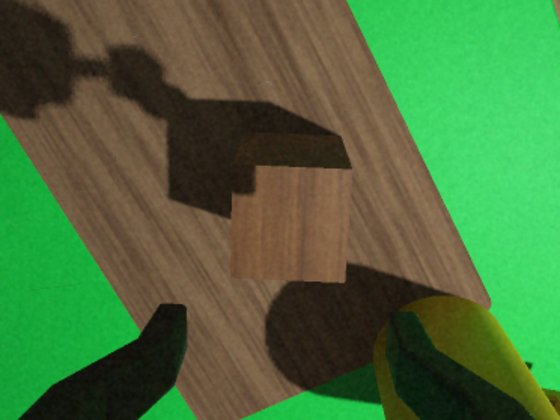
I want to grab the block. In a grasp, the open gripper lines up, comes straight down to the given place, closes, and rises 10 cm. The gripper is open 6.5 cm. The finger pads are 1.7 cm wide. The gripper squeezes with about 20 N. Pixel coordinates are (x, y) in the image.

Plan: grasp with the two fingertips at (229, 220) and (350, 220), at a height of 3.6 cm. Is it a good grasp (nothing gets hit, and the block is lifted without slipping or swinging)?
Yes.
